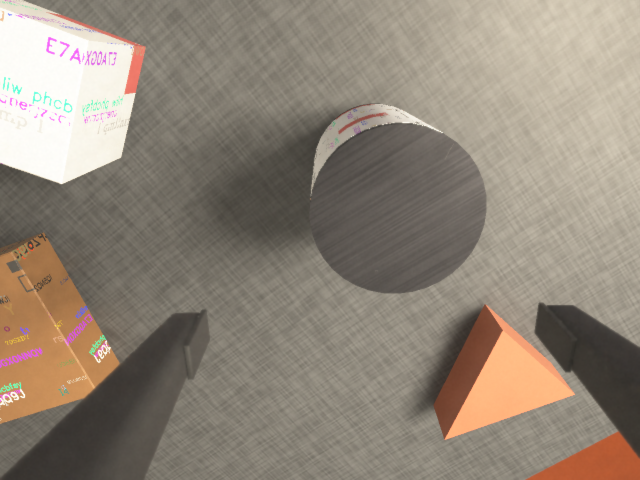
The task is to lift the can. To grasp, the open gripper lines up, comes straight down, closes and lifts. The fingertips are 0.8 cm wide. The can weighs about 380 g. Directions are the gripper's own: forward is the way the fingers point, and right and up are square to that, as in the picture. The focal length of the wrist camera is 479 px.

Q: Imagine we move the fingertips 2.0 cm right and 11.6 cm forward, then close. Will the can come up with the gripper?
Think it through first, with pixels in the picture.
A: Open fingertips: (306, 198) and (476, 193)
Their height above the table: 8.3 cm
Way in: clear.
The fingers overlap it by 2.7 cm from their tips.
Width at the pads: 7.3 cm
Once gripped, the pads press on it head-on.
Weight: about 380 g
Center of mass: (382, 183), 0.1 cm horizontally from the middle of where it's gripped
The pads can hold that.
Answer: Yes

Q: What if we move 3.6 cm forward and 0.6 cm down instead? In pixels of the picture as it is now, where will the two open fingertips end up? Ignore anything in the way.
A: (236, 284) and (486, 279)

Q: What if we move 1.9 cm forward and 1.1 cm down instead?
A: (227, 323) and (503, 317)
